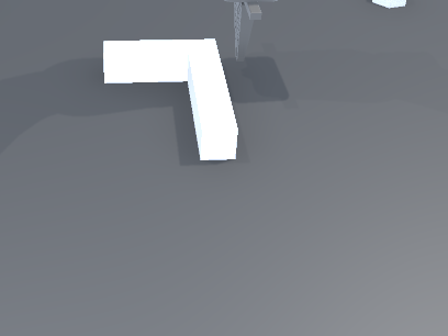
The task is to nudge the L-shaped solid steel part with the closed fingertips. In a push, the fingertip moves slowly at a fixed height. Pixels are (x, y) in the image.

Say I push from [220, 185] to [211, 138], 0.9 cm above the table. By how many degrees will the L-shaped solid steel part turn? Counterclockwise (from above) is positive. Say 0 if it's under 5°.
0
